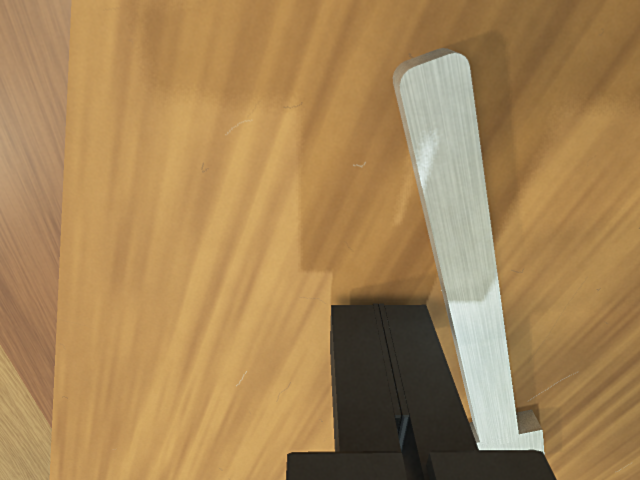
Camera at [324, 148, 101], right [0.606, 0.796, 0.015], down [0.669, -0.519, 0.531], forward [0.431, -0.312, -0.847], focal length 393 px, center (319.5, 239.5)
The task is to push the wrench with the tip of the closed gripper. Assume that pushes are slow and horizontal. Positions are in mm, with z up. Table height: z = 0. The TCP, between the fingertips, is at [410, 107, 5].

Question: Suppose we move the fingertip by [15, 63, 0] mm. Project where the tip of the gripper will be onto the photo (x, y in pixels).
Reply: [579, 256]

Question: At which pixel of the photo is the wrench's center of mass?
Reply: [480, 352]

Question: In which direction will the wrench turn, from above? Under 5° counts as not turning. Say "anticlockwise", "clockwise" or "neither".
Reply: clockwise

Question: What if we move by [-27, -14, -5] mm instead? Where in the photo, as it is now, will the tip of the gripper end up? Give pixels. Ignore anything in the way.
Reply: [293, 283]

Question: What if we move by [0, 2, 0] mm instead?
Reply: [381, 320]

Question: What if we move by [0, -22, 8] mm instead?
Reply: [323, 369]

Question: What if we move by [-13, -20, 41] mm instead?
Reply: [300, 448]

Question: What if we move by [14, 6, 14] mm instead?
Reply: [422, 370]
